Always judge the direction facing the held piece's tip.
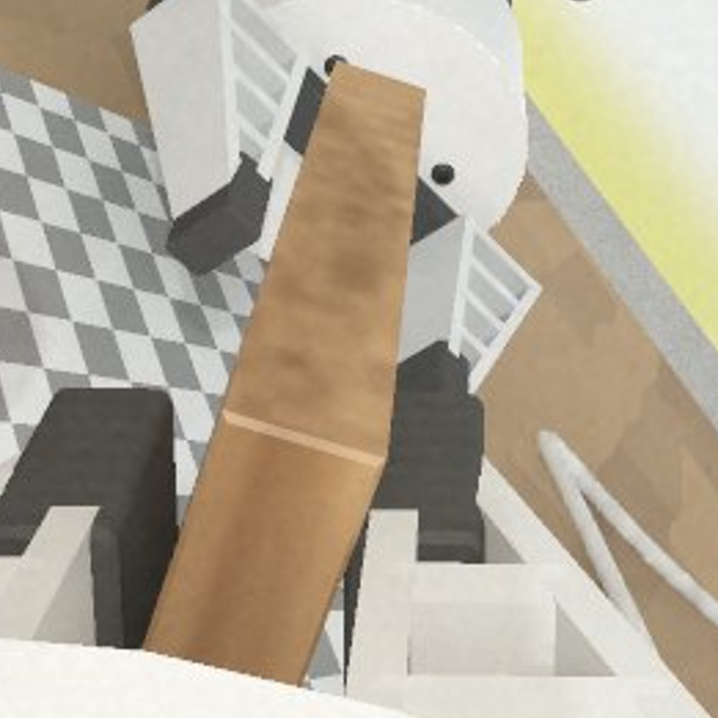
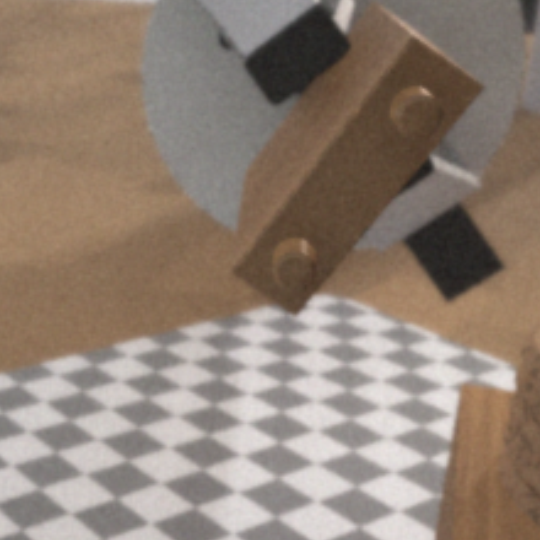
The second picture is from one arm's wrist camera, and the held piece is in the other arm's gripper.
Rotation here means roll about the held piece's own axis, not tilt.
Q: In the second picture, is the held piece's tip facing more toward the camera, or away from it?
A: Toward
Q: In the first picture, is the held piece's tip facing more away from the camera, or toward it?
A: Away
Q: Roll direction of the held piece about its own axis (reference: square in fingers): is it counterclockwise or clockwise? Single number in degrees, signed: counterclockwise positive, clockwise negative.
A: +18
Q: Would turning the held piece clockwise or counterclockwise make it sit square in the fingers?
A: Clockwise
